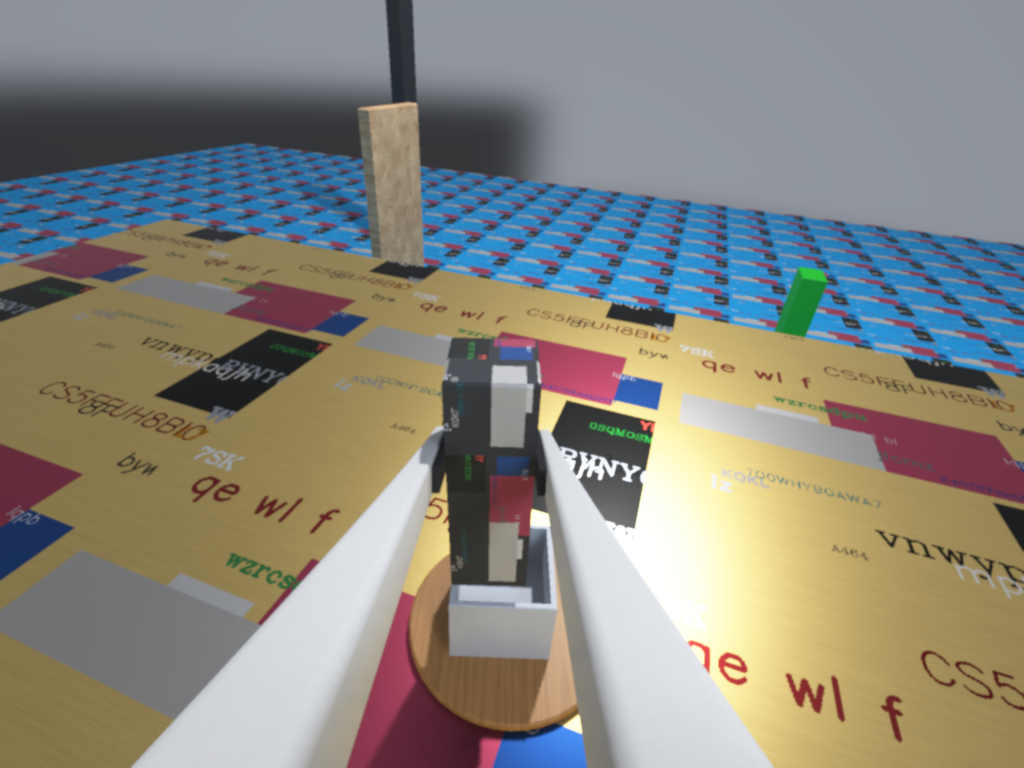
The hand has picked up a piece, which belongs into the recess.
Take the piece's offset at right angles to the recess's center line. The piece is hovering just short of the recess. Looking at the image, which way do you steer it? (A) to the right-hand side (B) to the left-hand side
A
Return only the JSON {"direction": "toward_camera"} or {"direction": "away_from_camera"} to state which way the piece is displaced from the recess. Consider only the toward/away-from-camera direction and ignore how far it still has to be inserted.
{"direction": "toward_camera"}
